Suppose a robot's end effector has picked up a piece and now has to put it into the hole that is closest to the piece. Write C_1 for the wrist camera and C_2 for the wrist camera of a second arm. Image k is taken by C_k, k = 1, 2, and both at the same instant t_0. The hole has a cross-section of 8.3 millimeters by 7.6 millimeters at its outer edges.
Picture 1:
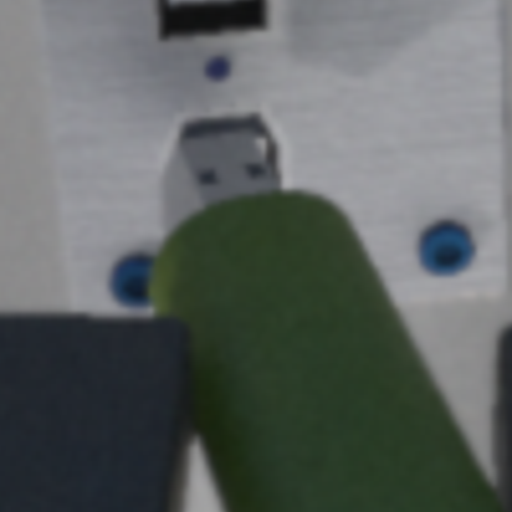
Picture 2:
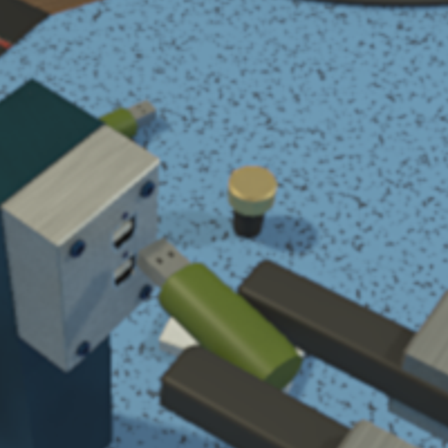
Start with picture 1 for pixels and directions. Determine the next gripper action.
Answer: Tilt the piece's back end 11° left, pivoting on its tip. Turn it 4° counterclockwise, as seen from its back end. Shift the piece 1 mm right and 3 mm to the far side. Then push it straight in.
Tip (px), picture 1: (213, 176)
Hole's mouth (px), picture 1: (225, 159)
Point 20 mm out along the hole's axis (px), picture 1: (238, 312)
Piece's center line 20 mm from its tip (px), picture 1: (284, 338)
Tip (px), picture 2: (149, 253)
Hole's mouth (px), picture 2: (124, 233)
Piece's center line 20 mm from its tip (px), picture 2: (203, 305)
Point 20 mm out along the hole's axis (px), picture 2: (188, 276)
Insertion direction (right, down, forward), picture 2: [-0.75, -0.52, 0.42]
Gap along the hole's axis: 7 mm
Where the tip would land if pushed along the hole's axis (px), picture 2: (127, 239)
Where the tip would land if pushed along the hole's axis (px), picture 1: (210, 127)

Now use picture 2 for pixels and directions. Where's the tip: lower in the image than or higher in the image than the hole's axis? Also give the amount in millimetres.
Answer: 1 mm lower

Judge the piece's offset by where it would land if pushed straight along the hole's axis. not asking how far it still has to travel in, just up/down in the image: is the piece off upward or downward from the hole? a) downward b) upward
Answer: a
